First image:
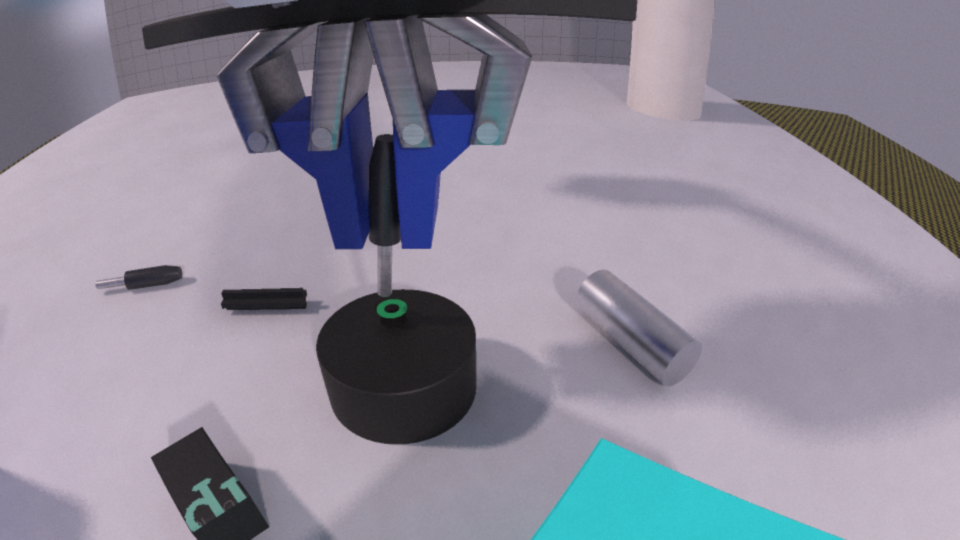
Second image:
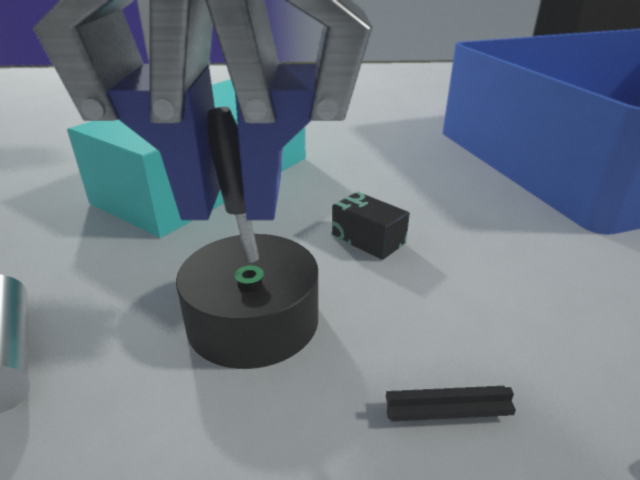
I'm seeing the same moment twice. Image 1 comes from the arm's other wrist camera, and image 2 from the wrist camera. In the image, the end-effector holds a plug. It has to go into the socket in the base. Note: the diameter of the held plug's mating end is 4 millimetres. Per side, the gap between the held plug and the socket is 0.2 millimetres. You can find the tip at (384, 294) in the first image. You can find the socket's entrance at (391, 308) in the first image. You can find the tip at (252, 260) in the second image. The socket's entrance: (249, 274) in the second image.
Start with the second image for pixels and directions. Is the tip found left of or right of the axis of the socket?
right
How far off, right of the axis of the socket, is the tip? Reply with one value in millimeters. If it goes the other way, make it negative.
1.5
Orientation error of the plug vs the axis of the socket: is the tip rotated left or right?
right
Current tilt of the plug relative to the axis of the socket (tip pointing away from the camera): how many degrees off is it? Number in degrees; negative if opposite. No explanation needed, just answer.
-1
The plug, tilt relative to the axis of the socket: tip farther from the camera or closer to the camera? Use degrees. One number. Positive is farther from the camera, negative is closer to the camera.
-1
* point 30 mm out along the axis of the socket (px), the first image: (380, 213)
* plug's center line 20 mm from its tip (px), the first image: (385, 231)
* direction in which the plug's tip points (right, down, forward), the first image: [-0.11, 0.83, 0.55]
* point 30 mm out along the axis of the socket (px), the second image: (239, 184)
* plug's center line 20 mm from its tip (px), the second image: (239, 200)
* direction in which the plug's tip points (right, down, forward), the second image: [0.11, 0.83, 0.54]
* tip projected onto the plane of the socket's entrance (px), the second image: (254, 273)
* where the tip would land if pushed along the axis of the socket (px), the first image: (386, 308)
